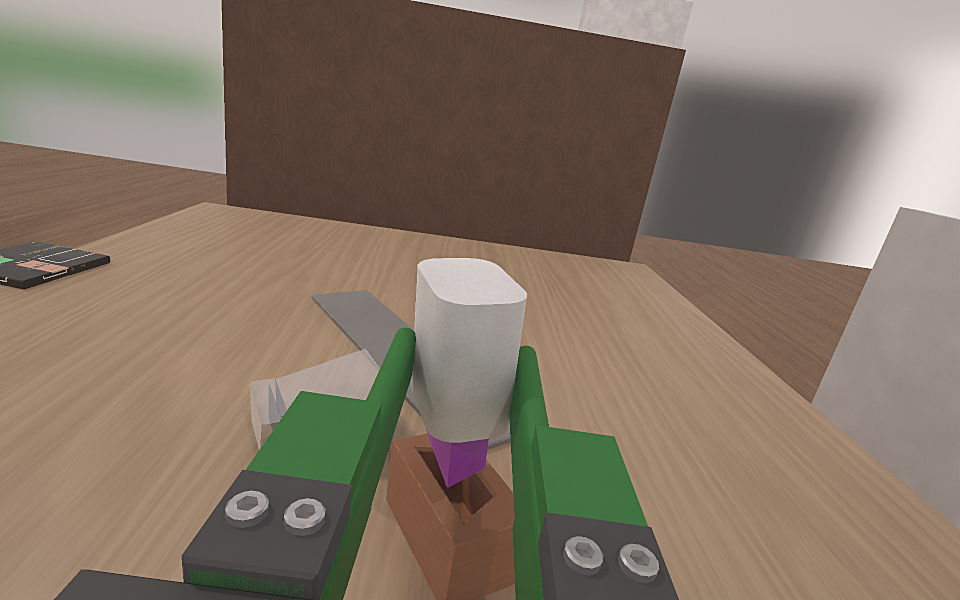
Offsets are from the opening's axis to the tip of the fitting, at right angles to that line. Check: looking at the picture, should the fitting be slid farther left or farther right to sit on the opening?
Farther right

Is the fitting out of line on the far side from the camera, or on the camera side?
On the camera side, 1 mm.

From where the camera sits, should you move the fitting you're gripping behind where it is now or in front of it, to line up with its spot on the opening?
Behind

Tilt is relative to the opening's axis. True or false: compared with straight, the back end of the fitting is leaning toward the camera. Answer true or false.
true

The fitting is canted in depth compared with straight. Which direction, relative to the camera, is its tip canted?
Away from the camera

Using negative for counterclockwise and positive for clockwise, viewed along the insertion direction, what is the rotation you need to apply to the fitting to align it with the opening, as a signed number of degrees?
-11°

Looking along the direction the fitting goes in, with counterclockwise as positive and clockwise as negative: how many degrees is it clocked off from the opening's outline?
-11°

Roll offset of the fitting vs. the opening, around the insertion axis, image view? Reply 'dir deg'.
cw 11

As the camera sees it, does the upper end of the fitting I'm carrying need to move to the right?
Yes

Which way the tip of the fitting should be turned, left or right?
It should be turned to the left.
